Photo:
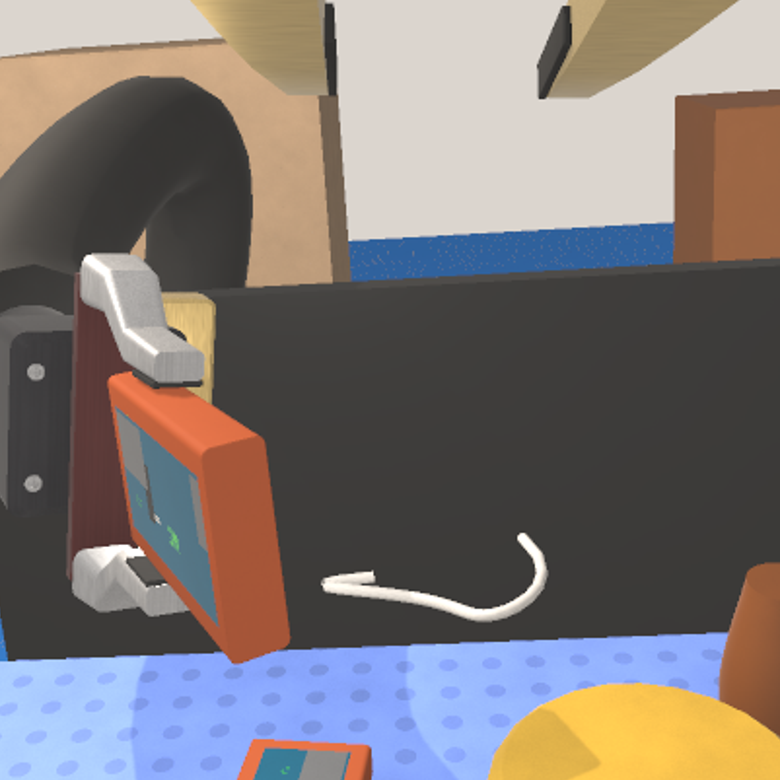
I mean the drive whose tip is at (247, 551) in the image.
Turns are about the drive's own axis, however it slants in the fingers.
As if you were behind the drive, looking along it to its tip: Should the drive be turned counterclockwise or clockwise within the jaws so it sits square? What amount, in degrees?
Counterclockwise, 10 degrees

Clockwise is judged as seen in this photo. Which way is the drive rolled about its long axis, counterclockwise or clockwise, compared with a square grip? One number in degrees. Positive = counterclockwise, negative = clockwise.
10

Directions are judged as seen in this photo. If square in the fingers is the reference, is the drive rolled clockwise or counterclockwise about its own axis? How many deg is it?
Counterclockwise, 10 degrees

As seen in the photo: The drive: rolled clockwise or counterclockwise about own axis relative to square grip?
Counterclockwise
